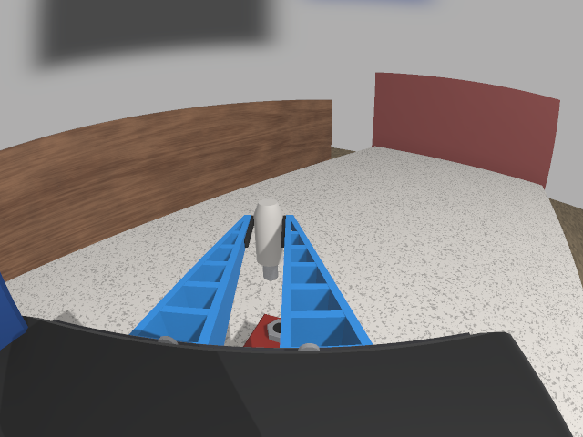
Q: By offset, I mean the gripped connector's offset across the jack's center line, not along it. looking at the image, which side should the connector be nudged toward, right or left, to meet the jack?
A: right
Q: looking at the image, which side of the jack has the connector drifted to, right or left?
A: left
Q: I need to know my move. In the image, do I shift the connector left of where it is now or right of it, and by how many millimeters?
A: Right of it, 4.6 mm
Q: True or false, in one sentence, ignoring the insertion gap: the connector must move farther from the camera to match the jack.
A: False, it must not move farther from the camera.
